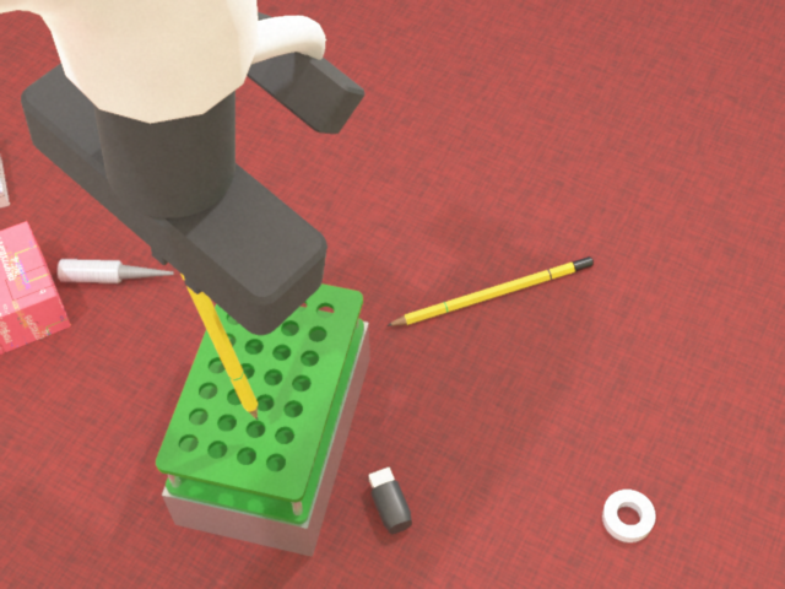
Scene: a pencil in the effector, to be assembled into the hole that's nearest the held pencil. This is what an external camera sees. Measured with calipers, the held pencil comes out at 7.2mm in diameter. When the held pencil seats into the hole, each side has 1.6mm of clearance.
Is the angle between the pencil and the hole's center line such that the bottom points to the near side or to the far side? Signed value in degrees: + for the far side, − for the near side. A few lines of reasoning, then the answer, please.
If it were straight, the pencil would be seen about 28° from end-on
It's seen about 38° from end-on
Its top leans 38 - 28 = 10° to the far side, so its bottom points to the near side
Final answer: -10
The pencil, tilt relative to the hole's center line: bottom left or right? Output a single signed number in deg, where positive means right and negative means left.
+7
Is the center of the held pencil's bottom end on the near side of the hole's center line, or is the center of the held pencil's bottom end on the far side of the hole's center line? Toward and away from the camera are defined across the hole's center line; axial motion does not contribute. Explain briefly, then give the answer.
Bottom at [257, 419], hole at [255, 429]
Gap along the axis ≈ 15.5 mm
Pushed straight in, it lands at [260, 432]
Its miss has a component of 4.7 px to the near side
Scale that way ≈ 1.71 px/mm
Offset = 4.7 / 1.71 = 2.7 mm
Final answer: Near side
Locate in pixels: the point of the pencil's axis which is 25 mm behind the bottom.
[244, 391]
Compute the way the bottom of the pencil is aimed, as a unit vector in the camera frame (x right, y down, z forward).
[0.17, 0.64, 0.75]
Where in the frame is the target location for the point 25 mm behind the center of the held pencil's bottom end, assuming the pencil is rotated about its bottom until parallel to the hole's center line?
[251, 396]
